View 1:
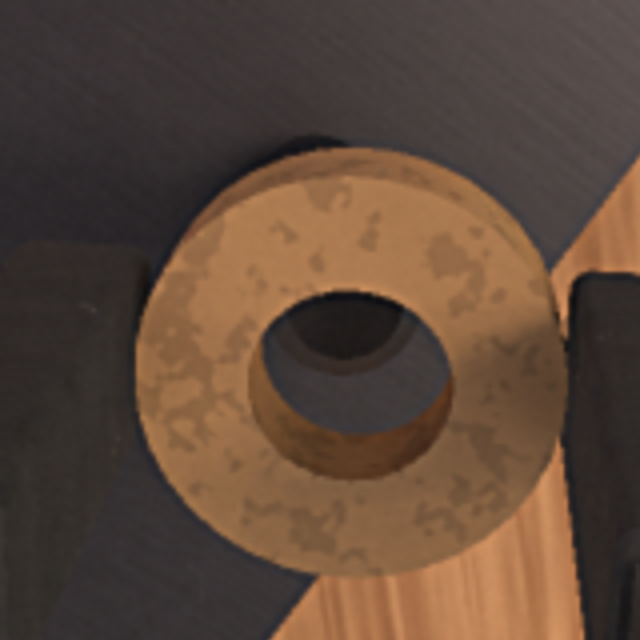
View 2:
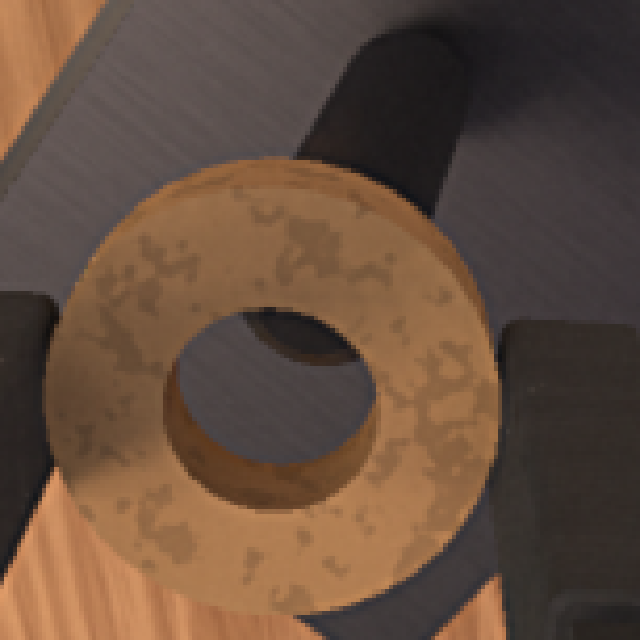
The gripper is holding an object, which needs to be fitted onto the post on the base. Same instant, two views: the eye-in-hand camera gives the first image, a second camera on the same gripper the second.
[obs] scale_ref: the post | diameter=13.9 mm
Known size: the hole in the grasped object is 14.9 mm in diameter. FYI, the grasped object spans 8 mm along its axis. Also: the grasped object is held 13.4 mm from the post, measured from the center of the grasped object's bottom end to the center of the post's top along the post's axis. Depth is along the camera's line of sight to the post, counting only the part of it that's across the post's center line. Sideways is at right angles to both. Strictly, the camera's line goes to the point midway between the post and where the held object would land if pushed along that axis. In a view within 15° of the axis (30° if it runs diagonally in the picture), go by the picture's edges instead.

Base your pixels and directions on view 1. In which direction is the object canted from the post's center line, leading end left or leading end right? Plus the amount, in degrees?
7.9° right

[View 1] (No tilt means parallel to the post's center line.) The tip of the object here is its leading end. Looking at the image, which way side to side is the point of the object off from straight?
Right

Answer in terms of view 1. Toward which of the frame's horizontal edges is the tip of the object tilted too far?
Toward the top edge

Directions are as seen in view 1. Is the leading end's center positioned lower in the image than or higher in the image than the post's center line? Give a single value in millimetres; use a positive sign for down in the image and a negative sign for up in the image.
0.2
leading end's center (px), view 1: (357, 346)
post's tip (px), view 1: (345, 303)
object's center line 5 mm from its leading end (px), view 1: (353, 370)
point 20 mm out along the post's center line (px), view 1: (363, 367)
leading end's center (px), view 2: (278, 370)
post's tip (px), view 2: (313, 298)
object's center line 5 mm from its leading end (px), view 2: (274, 394)
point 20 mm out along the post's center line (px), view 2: (260, 414)
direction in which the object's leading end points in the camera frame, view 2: [0.04, -0.39, 0.92]
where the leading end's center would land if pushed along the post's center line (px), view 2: (312, 296)
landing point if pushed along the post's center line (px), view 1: (346, 305)
